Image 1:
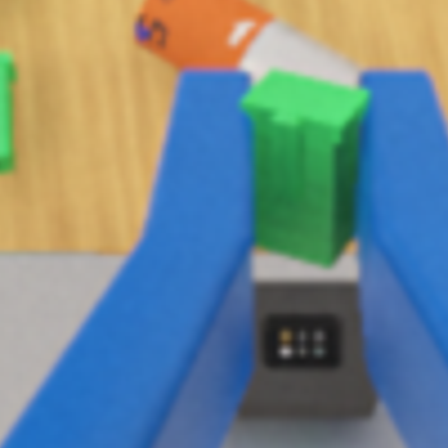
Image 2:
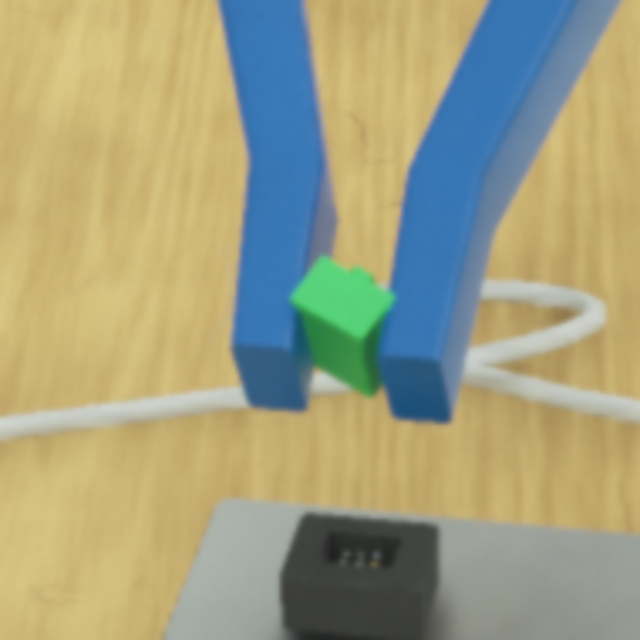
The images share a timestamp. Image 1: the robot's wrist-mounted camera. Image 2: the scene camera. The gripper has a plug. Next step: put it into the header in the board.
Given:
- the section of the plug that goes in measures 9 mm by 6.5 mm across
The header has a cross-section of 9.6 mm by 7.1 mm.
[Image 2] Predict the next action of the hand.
Tilt the plug's rear end 5.3° to the right and 31.7° further from the camera, pivoting on its tip. Turn it 26.3° anticlockwise, as seen from its rear end. Move the plug 2 mm further from the camera. Then slide it straight in.
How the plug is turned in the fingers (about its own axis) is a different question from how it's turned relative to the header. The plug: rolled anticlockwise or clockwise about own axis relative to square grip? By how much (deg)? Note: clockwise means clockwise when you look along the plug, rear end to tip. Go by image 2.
26.5° clockwise
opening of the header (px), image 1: (302, 340)
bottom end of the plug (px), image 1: (304, 242)
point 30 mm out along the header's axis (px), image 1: (311, 255)
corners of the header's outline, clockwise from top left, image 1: (263, 312), (341, 312), (342, 368), (263, 368)
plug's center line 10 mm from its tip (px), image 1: (305, 161)
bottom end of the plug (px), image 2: (357, 364)
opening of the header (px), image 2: (360, 549)
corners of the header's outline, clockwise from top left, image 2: (328, 531), (401, 537), (392, 568), (318, 561)
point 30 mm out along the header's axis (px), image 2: (354, 348)
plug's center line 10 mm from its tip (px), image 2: (348, 326)
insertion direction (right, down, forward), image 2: [0.08, 0.88, 0.48]
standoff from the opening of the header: 29 mm
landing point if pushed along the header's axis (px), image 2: (362, 557)
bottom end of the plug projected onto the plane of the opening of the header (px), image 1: (297, 326)
